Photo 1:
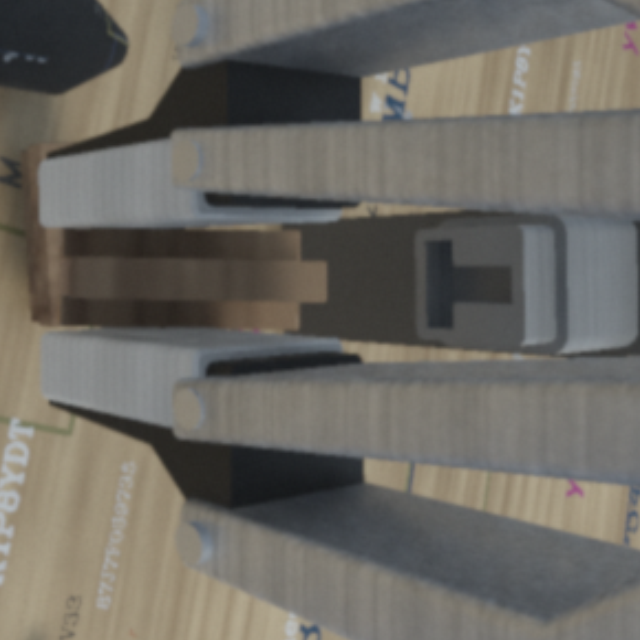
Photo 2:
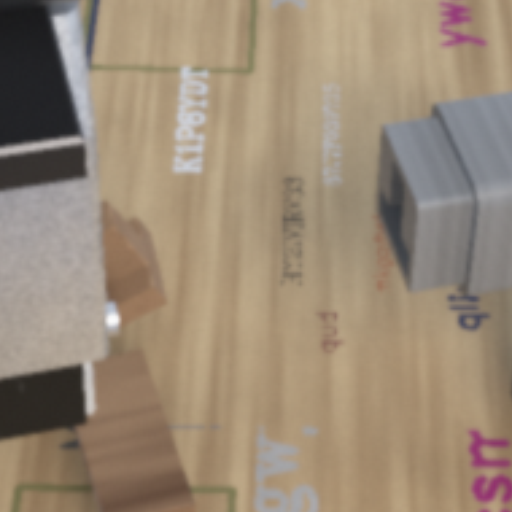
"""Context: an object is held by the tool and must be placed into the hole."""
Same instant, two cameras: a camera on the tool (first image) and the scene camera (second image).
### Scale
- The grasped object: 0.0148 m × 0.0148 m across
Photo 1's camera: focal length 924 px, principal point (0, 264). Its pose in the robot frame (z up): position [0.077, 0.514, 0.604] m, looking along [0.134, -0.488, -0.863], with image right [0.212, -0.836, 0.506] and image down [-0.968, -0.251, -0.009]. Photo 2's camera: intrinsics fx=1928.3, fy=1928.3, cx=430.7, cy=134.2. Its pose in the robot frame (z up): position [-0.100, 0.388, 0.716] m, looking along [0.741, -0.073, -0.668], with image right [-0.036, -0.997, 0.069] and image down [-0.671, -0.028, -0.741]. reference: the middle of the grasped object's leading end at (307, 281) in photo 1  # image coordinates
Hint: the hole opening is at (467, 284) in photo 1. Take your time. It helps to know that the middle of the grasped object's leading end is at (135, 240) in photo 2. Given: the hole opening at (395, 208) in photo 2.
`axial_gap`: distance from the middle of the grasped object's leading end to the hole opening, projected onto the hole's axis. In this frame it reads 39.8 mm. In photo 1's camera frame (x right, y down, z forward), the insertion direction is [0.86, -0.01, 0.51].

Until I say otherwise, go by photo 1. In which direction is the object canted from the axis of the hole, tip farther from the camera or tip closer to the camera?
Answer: Closer

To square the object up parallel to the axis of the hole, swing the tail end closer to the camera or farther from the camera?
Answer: Closer

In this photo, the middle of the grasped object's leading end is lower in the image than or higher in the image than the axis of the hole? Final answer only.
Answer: Higher

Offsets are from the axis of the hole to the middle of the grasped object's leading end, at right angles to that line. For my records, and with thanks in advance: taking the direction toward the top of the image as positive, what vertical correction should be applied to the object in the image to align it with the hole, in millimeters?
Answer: -1.5 mm

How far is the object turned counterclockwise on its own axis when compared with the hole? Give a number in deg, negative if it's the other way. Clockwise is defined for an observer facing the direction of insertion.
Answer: -1

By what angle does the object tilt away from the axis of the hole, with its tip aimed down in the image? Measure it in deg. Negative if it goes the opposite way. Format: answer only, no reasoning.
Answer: 3

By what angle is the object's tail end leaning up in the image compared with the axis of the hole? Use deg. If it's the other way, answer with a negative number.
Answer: 3
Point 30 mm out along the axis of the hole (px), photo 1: (347, 289)
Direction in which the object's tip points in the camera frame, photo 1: [1.00, 0.02, 0.04]
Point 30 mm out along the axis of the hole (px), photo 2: (203, 241)
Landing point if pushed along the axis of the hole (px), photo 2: (393, 197)
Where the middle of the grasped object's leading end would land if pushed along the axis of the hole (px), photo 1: (472, 275)
